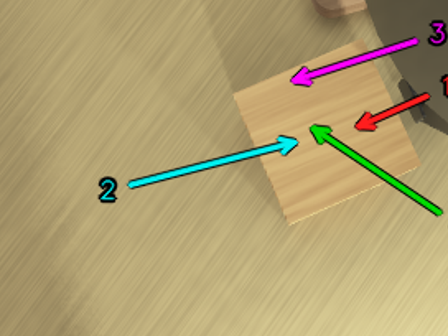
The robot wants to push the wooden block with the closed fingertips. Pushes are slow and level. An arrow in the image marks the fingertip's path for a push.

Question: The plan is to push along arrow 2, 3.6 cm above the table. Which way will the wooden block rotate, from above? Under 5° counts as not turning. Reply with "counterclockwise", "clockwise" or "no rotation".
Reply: no rotation
